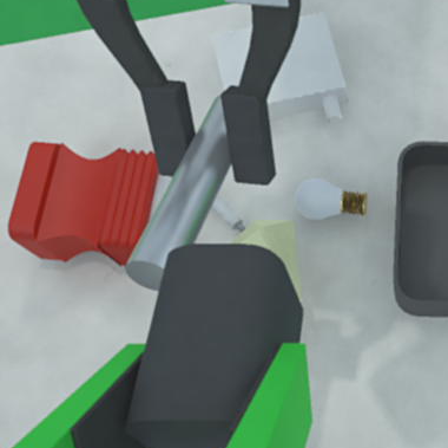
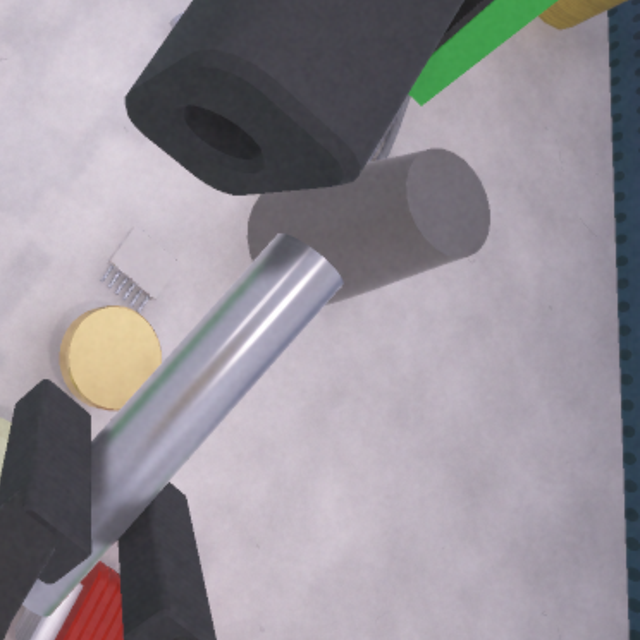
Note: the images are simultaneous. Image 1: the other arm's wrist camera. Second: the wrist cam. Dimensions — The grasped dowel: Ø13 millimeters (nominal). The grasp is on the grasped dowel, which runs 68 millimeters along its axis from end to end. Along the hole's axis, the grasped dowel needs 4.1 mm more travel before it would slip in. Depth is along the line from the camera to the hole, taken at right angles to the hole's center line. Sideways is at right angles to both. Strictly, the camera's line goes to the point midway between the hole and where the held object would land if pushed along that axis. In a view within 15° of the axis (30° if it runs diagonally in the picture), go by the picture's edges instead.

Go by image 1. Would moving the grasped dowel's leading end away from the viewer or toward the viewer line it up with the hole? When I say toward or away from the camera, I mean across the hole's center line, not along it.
toward
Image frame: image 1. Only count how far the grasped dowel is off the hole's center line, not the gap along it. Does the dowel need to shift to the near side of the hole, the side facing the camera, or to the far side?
near
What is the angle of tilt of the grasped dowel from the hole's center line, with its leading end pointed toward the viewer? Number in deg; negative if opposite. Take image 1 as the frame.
4
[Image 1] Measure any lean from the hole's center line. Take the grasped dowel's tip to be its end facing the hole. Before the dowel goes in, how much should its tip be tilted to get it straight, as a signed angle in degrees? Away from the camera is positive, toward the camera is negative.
+4°
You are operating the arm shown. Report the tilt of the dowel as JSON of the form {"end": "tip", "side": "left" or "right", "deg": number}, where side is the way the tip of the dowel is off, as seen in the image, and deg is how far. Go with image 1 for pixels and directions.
{"end": "tip", "side": "left", "deg": 9}
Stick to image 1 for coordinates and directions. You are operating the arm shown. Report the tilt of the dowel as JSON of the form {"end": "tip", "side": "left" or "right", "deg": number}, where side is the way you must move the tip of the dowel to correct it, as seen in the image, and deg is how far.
{"end": "tip", "side": "right", "deg": 9}
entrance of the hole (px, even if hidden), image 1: [243, 283]
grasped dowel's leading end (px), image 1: [150, 276]
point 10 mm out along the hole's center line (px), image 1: [249, 250]
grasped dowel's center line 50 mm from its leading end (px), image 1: [214, 149]
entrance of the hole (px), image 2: [216, 140]
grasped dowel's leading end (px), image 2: [308, 259]
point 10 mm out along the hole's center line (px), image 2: [180, 194]
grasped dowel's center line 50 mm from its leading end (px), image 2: [103, 490]
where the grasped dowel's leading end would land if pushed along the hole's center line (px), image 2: [321, 239]
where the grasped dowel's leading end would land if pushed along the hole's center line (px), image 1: [146, 289]
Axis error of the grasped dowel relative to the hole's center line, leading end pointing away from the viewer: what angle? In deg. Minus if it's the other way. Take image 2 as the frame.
-3
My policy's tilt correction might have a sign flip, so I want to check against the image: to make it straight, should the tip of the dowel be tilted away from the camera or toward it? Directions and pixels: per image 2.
The tip should be tilted away from the camera.
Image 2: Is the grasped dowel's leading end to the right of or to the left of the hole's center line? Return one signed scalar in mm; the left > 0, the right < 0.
-21.7
